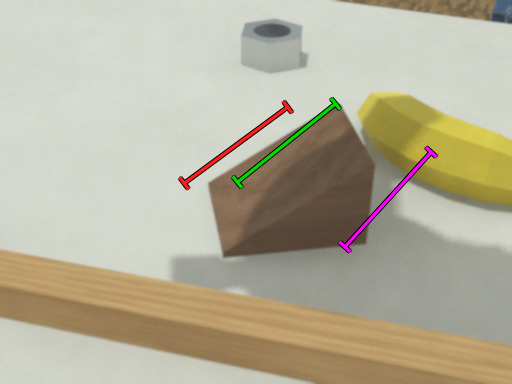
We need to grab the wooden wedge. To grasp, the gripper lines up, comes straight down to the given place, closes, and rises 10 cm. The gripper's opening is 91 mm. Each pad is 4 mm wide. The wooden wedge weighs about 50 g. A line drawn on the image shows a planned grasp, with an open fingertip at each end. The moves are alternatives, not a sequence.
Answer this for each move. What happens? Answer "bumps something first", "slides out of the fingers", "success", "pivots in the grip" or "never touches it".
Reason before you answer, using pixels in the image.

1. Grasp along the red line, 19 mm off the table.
Open fingertips: (184, 183) and (287, 107)
Way in: clear.
Between the pads: nothing. They close 9 mm short of it.
Answer: never touches it

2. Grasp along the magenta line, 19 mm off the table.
Open fingertips: (344, 246) and (431, 152)
Way in: a finger hits the banana at (432, 128).
Answer: bumps something first
